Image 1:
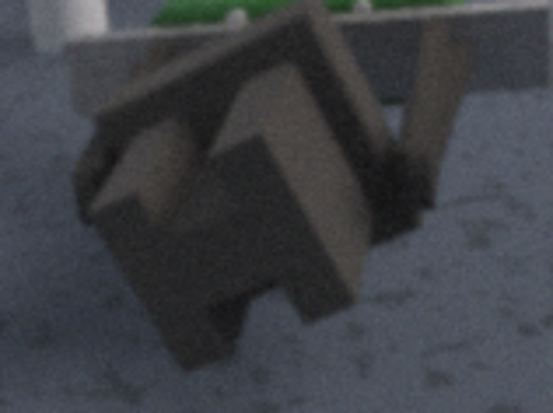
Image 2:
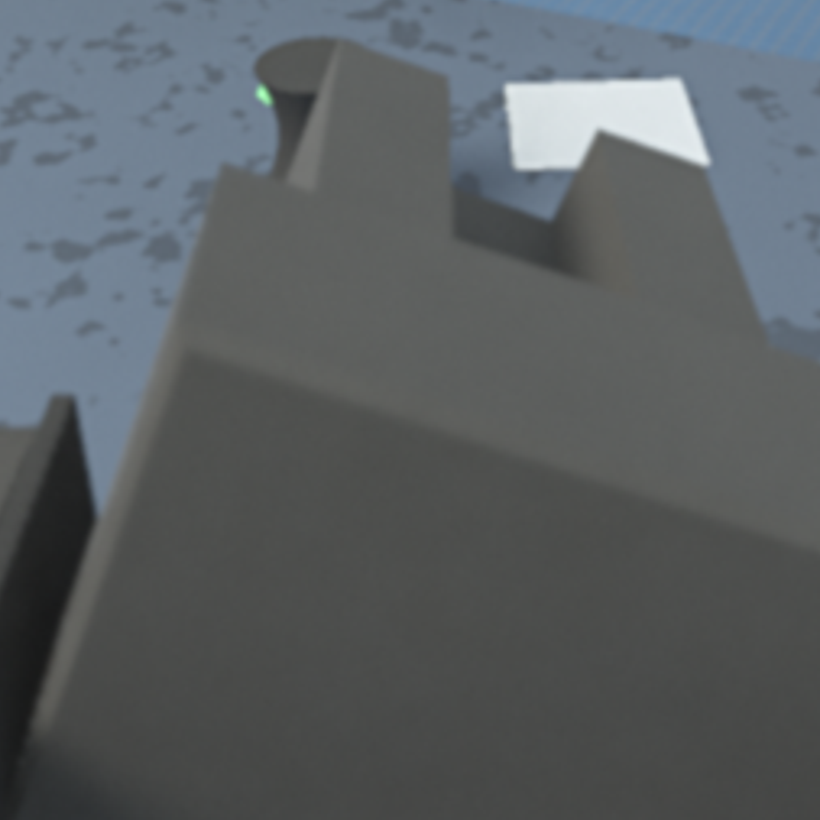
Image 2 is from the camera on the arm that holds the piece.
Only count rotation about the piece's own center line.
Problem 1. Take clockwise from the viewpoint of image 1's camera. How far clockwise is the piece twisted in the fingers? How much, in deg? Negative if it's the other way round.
-22
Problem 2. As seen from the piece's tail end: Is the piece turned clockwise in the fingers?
Yes
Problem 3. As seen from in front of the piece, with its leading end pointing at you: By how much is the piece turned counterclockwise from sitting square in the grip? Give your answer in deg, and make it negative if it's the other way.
22
